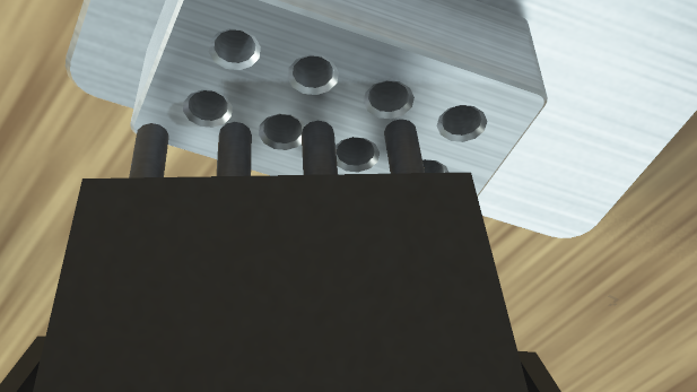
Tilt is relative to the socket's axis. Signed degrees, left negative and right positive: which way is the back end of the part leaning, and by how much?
+3°
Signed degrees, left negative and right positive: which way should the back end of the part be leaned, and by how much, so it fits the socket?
-3°
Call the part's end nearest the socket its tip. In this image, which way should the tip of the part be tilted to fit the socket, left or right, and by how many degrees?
Right, 3 degrees
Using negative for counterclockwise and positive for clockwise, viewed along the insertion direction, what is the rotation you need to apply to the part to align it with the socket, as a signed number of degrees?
+22°
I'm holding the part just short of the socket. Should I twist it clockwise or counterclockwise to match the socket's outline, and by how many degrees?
Clockwise, 22 degrees.
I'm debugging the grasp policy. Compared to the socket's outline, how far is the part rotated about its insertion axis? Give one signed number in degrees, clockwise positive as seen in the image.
-22°
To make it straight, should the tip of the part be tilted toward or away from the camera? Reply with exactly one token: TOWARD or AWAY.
TOWARD
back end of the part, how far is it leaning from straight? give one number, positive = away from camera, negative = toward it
-5°
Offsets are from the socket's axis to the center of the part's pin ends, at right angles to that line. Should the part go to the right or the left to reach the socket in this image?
The right
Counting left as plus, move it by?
-5.6 mm
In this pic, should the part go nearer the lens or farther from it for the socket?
Nearer
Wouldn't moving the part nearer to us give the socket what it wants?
Yes
